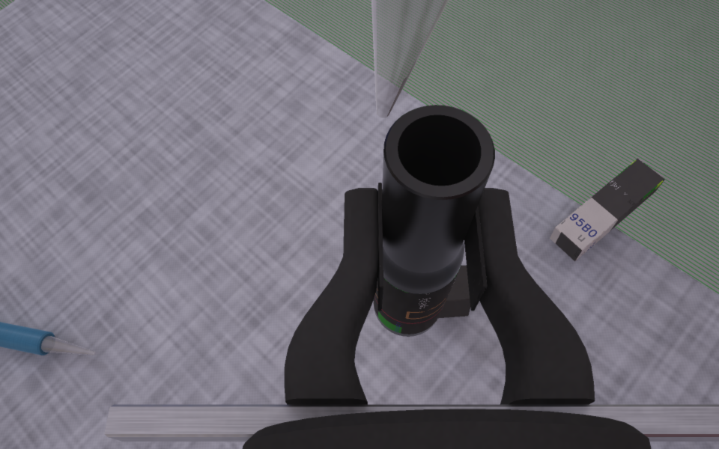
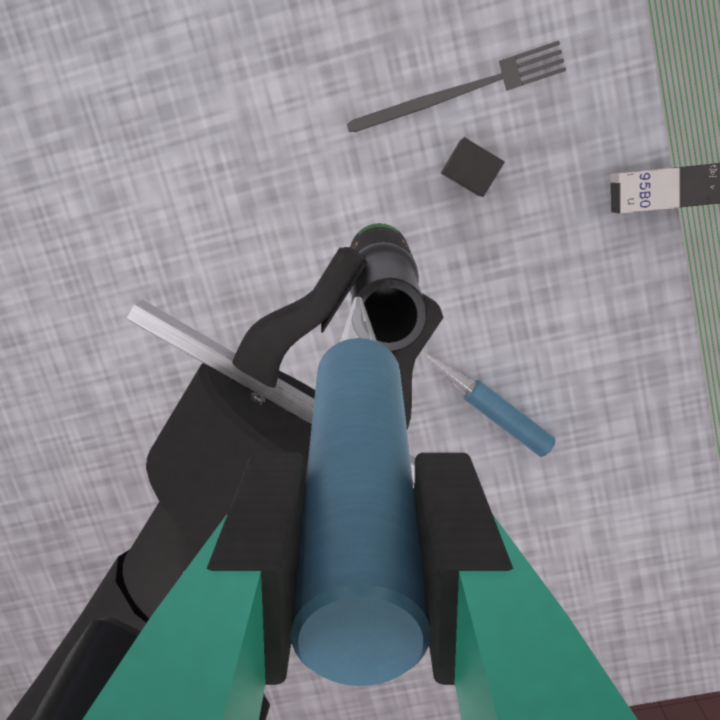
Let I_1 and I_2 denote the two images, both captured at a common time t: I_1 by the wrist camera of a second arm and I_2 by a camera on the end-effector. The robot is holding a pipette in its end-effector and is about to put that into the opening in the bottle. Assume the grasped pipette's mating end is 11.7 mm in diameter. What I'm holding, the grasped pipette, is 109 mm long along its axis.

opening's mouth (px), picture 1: [439, 149]
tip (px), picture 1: [383, 111]
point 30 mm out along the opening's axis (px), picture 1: [463, 31]
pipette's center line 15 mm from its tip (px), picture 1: [394, 61]
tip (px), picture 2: [357, 300]
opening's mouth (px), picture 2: [389, 315]
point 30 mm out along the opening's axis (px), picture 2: [394, 347]
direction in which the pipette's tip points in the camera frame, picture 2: [-0.01, -0.46, 0.89]
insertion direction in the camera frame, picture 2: [0.00, -0.31, 0.95]
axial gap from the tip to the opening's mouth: 10 mm
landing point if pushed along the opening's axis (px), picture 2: [357, 292]
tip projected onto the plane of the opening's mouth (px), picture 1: [382, 145]

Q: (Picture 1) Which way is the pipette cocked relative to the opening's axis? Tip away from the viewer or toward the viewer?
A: away

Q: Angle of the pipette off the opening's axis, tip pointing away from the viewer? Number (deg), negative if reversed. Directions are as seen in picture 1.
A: 7

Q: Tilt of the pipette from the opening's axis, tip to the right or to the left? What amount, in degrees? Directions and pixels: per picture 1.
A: left, 6°
